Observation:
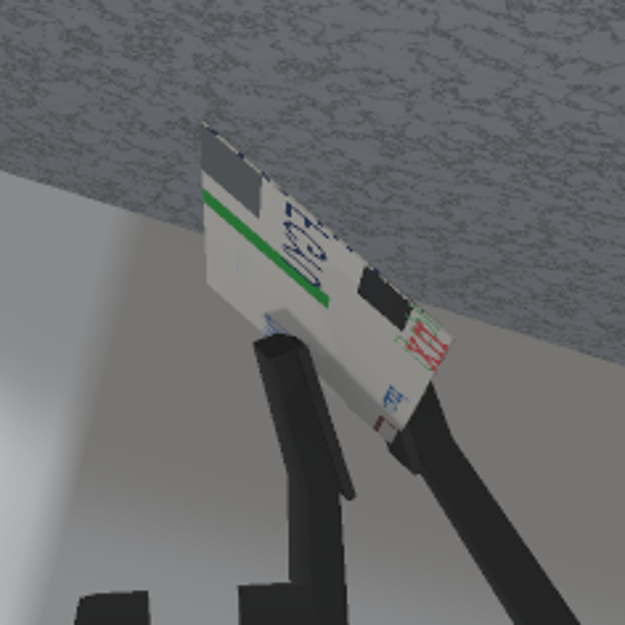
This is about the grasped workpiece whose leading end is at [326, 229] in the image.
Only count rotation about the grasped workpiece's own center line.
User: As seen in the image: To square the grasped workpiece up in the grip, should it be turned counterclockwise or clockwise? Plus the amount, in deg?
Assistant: 27° clockwise

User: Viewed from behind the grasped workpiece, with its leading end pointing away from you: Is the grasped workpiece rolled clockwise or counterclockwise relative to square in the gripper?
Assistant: Clockwise

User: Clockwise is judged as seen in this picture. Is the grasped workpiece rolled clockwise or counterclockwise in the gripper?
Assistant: Counterclockwise
